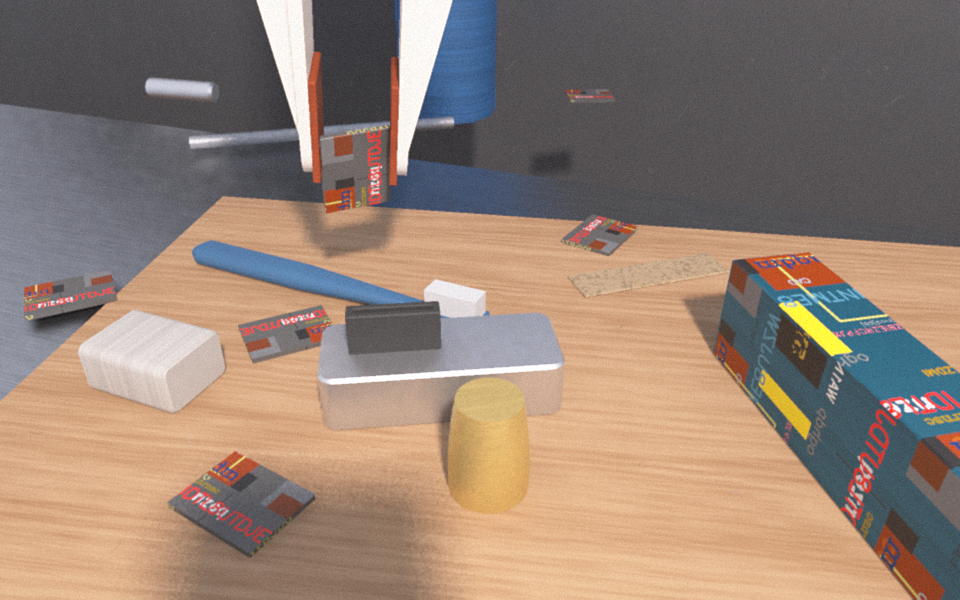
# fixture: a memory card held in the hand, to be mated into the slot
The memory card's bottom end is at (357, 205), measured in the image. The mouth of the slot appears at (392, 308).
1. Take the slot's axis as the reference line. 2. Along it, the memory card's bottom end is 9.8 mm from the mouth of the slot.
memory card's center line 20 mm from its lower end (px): (356, 161)
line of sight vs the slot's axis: 58°
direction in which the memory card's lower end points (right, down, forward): [-0.10, 0.67, 0.74]
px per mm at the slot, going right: 3.3
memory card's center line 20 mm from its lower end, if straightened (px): (353, 153)
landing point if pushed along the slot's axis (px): (359, 230)
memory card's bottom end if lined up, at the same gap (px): (390, 281)
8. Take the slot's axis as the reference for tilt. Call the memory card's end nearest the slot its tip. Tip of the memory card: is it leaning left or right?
Left.
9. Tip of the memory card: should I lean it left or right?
Right.
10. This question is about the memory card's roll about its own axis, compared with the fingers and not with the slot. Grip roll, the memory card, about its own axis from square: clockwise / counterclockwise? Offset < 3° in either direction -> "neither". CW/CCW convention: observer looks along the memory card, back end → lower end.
counterclockwise
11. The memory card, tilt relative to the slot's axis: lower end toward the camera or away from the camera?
away
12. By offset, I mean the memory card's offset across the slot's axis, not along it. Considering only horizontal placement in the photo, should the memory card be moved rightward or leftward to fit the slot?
It should be moved rightward.
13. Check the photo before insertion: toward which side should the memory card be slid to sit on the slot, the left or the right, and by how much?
The right, 8.8 mm
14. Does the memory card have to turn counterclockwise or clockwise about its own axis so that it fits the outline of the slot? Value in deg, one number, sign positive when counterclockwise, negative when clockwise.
-18
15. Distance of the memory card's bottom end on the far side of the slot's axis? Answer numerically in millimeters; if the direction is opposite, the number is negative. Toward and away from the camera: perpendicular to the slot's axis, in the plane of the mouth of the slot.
56.4
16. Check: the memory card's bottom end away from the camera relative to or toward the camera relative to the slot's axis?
away
